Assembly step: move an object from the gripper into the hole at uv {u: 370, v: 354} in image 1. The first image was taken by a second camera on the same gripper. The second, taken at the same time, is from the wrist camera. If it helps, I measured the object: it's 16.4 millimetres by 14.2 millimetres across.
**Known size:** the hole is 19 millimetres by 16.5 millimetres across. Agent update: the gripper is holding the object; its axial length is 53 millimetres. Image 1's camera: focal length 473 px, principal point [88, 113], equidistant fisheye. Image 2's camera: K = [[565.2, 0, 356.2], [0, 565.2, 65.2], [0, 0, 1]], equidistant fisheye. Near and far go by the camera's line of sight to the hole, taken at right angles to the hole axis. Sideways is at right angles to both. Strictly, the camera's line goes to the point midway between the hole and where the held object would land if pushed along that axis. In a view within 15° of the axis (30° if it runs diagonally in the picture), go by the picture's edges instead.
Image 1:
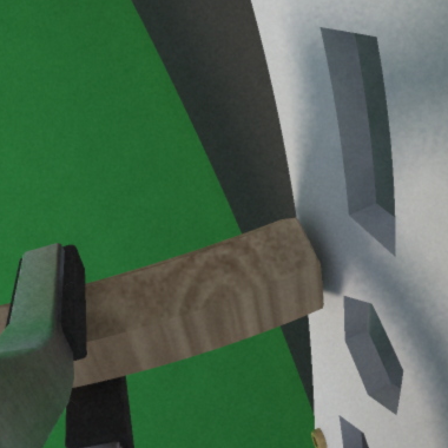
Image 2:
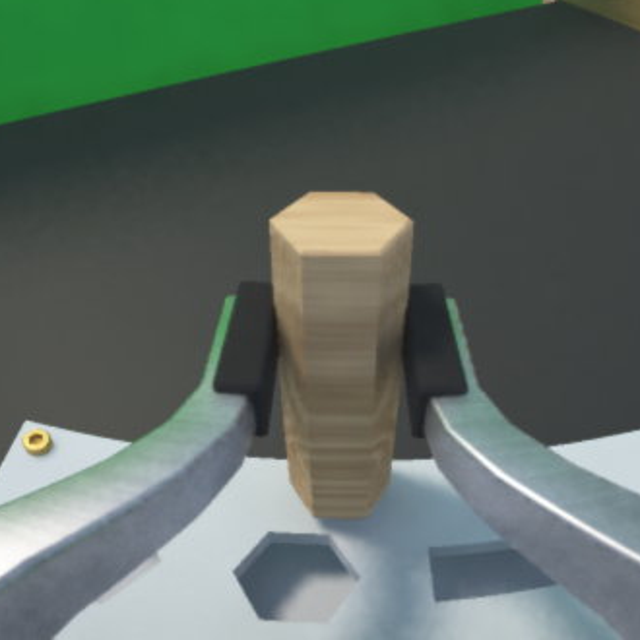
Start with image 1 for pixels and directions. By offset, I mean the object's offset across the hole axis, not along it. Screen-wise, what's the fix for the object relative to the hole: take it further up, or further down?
Take it further down on the screen.
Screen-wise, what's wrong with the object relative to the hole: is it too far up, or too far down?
It's too far up on the screen.
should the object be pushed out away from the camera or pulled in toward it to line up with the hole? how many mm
pulled in toward the camera, 7 mm
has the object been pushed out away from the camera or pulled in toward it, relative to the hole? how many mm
pushed out away from the camera, 7 mm
